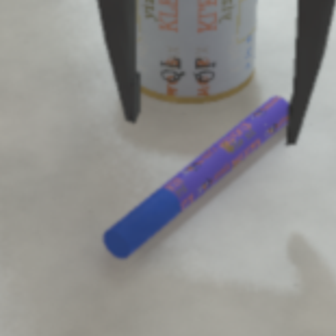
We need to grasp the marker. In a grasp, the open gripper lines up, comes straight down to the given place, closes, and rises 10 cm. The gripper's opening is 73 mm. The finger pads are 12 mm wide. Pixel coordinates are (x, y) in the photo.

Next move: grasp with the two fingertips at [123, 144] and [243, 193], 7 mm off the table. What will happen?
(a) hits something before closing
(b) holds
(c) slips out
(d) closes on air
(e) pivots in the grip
b
